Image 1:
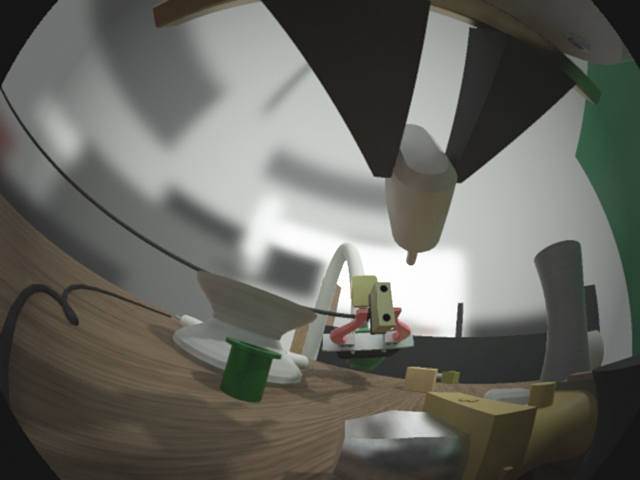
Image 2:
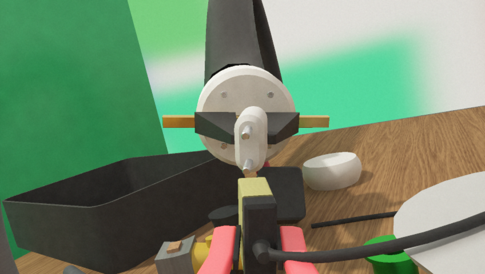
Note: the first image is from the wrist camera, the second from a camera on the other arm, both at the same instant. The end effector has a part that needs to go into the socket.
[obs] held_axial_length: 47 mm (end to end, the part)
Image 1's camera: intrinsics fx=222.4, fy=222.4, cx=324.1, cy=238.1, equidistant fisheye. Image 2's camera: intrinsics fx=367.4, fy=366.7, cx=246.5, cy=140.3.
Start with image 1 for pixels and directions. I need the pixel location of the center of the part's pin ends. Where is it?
[406, 242]

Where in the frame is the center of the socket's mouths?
[385, 302]

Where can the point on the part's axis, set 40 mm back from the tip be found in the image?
[416, 163]

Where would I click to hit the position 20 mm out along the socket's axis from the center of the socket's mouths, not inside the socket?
[394, 289]

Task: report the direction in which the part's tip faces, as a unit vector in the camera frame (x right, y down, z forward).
[0.20, 0.59, 0.78]

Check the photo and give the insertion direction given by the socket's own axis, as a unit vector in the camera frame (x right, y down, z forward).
[-0.02, 0.60, 0.80]

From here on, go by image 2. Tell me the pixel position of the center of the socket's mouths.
[252, 213]

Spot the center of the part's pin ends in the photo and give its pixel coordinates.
[245, 154]

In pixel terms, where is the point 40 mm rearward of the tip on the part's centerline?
[253, 134]

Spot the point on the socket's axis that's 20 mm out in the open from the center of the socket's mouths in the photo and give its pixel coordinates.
[246, 192]

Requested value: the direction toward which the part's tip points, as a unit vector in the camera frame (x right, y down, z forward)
[-0.12, 0.27, -0.96]

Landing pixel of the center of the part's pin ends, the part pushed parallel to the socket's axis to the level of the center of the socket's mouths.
[260, 195]

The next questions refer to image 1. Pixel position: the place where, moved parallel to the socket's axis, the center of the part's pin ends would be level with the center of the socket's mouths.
[379, 292]

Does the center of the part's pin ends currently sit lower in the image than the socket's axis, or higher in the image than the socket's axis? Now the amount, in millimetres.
Higher, 7 mm

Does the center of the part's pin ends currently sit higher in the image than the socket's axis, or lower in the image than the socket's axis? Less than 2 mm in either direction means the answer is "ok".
Higher

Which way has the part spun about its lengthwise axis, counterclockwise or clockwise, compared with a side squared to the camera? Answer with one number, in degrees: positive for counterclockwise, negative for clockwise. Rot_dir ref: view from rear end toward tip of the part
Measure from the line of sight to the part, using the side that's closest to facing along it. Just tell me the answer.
18

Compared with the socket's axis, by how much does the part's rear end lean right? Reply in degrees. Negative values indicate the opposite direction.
-13

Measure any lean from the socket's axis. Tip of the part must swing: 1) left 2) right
1

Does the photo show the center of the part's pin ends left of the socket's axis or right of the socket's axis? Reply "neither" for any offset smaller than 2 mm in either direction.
Left

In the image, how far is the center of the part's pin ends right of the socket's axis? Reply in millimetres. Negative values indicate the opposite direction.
-3

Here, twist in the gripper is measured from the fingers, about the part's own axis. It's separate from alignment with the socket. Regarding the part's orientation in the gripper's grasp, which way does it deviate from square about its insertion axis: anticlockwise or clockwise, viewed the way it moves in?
Clockwise

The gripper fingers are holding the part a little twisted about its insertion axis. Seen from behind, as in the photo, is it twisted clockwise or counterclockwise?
Clockwise

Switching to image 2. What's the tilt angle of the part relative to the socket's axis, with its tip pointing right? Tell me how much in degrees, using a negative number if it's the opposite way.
-12

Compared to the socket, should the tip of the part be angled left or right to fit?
Right.
